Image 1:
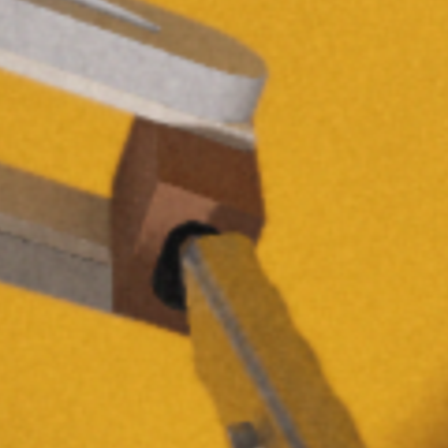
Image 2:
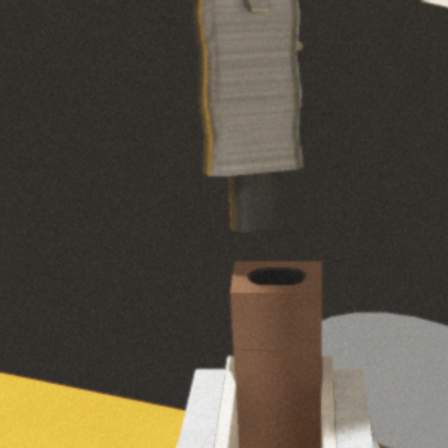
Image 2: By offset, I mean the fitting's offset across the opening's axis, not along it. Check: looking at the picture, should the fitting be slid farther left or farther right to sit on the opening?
Farther right

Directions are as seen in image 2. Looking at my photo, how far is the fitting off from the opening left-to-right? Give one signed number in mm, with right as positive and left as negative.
-2.1 mm

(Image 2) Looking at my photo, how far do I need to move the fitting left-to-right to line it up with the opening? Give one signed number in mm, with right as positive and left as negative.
+2.1 mm

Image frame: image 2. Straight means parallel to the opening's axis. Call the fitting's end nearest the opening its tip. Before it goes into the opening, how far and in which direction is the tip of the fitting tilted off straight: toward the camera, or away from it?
12° toward the camera

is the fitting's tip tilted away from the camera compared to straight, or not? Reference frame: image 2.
no
